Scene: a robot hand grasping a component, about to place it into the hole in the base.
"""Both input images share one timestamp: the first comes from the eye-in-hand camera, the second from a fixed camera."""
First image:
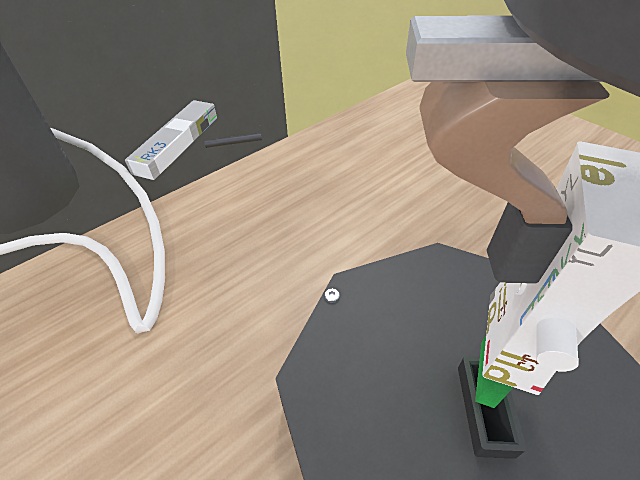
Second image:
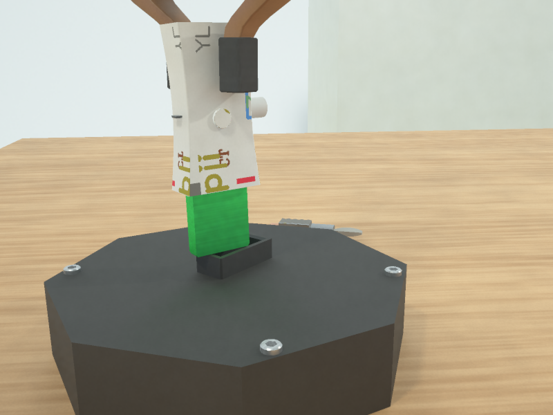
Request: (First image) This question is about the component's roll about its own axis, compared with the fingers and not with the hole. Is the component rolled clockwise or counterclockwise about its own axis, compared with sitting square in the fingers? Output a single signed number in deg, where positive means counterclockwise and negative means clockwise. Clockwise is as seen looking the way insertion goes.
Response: -17.5

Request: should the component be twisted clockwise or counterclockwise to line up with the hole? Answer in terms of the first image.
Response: counterclockwise

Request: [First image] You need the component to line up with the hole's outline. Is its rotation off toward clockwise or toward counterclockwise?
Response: It's off toward clockwise.

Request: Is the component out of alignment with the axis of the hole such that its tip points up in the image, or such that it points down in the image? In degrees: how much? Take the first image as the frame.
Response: Up, 0.2 deg

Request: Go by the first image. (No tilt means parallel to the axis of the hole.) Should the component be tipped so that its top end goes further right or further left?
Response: left

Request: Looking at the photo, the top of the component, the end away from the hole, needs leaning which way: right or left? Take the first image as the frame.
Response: left

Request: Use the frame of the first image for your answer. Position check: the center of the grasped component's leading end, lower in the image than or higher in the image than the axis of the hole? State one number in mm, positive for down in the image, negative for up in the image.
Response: -8

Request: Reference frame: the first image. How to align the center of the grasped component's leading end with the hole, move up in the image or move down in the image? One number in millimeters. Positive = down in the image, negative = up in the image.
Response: 8

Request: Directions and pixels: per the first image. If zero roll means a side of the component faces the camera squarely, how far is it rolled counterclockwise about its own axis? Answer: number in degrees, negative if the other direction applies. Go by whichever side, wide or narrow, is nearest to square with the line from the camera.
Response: 25.0

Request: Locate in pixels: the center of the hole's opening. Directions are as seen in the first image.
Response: (492, 399)

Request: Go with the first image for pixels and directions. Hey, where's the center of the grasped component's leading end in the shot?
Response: (486, 374)

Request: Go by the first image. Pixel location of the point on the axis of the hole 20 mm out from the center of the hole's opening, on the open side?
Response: (512, 373)

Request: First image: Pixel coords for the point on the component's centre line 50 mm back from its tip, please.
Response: (550, 289)

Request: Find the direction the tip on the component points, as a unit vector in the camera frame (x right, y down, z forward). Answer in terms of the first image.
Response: [-0.01, 0.67, 0.74]

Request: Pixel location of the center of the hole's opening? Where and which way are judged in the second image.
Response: (235, 244)

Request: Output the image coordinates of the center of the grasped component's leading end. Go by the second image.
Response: (220, 249)

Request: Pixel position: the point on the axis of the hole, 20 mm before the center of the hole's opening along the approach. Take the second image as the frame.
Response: (233, 194)

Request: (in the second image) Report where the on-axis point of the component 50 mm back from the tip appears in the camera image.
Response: (212, 117)

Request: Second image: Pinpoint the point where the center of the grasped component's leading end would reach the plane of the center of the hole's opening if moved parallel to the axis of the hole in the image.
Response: (220, 250)

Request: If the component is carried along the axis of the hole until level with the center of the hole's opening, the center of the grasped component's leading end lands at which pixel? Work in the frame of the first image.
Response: (486, 374)
